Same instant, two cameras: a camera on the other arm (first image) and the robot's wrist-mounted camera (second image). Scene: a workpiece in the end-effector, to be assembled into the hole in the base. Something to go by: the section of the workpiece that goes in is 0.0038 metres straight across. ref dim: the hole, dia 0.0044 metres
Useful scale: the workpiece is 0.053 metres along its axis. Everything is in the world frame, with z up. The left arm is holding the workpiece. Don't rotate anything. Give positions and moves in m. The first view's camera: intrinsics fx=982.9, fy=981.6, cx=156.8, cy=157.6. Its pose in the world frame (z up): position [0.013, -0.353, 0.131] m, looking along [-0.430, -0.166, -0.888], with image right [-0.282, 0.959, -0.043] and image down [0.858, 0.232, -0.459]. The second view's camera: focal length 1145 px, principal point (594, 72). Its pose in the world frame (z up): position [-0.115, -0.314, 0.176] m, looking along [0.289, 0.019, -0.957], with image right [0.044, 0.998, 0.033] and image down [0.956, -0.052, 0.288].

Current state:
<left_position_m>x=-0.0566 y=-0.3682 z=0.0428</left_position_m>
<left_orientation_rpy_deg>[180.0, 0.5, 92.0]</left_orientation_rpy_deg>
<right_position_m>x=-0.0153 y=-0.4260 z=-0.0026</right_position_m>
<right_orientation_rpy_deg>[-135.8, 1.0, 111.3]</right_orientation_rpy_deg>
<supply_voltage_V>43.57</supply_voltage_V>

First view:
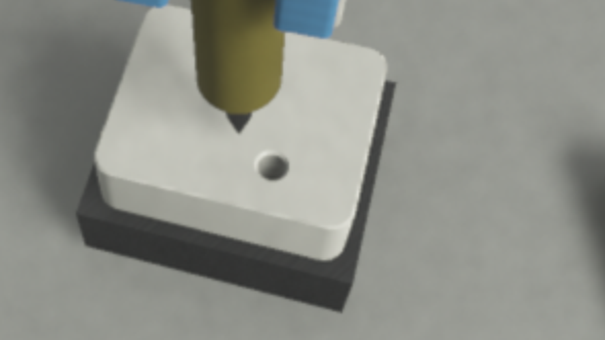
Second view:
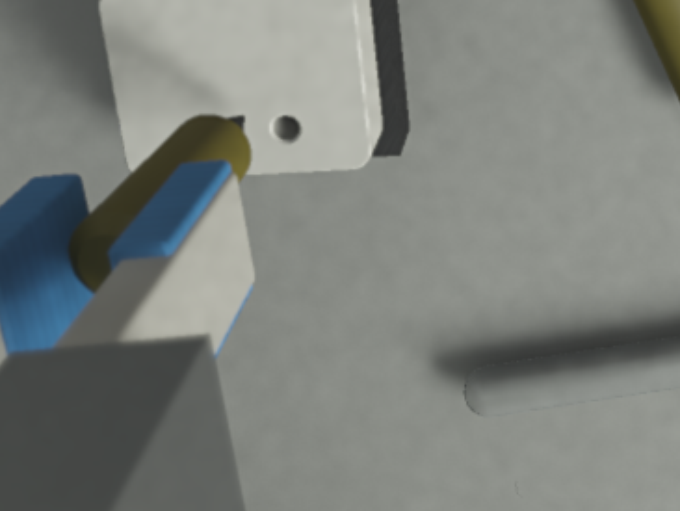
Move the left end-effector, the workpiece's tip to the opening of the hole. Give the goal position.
x=-0.0534 y=-0.3622 z=0.0409
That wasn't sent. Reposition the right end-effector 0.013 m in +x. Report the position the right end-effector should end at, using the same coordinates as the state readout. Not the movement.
x=-0.0023 y=-0.4260 z=-0.0026
